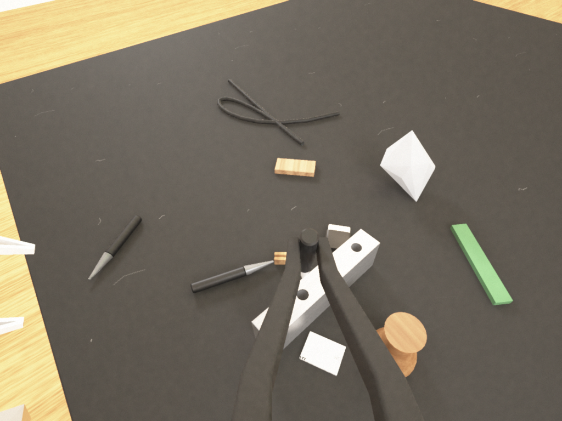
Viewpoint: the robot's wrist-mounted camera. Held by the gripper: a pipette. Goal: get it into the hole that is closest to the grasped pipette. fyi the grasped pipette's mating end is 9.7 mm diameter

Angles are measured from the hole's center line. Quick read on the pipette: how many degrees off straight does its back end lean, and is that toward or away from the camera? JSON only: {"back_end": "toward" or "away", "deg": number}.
{"back_end": "toward", "deg": 14.5}
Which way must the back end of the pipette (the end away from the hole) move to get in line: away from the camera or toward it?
Away from the camera
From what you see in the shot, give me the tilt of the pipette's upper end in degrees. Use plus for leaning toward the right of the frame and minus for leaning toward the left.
1.7°
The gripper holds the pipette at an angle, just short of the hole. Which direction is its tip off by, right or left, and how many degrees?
Left, 1.7 degrees
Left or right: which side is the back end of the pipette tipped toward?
Right
